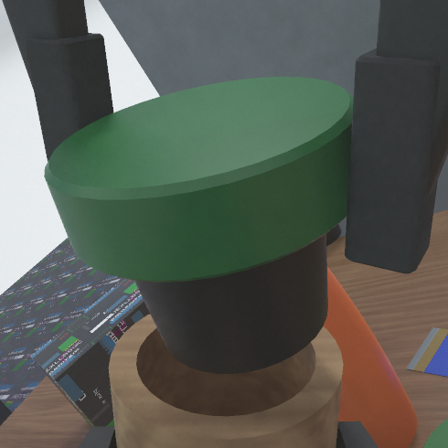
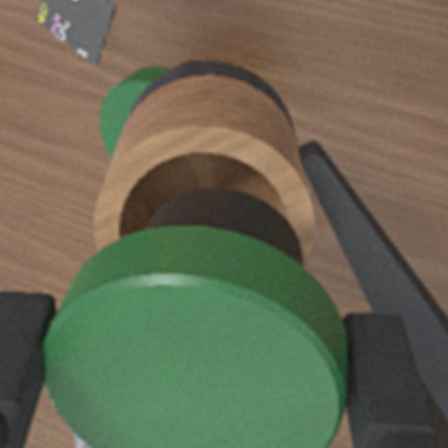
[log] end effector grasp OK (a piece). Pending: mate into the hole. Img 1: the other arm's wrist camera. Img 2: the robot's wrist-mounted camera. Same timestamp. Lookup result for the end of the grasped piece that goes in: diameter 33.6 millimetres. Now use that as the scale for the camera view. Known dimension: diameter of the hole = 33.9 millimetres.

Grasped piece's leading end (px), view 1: (244, 313)
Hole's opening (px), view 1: (226, 353)
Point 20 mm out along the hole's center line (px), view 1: (225, 258)
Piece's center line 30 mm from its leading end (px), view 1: (207, 160)
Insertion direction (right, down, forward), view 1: [-0.01, 0.93, 0.37]
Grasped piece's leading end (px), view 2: (222, 256)
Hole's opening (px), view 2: (203, 234)
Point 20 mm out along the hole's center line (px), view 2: (200, 283)
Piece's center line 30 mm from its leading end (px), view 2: (195, 370)
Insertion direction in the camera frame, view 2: [0.03, -0.52, 0.86]
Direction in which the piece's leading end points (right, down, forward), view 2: [0.16, -0.65, 0.74]
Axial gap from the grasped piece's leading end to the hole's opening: 9.9 mm
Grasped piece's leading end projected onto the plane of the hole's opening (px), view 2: (222, 234)
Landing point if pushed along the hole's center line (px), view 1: (244, 358)
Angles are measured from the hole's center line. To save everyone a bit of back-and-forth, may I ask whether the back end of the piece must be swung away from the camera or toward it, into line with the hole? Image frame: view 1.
Away
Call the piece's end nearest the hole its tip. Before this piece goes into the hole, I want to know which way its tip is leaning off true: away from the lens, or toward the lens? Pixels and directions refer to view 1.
Away from the lens
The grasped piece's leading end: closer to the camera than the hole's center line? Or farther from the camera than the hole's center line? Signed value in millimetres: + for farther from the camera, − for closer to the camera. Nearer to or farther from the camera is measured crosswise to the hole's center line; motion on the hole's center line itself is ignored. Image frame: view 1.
-1.7
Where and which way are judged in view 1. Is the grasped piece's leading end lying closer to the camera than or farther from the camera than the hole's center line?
Closer
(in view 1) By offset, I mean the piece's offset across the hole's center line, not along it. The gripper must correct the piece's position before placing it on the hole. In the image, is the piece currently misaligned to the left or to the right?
To the right
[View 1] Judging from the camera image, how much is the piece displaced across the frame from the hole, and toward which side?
3.3 mm toward the right
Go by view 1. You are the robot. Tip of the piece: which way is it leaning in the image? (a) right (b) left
a
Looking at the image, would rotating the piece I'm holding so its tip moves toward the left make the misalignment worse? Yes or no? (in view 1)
No
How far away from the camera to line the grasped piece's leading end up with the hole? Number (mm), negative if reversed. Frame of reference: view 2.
0.1
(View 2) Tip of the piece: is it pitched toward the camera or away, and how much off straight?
Toward, 10°
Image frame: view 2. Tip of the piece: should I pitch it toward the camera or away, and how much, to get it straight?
Away, 10°
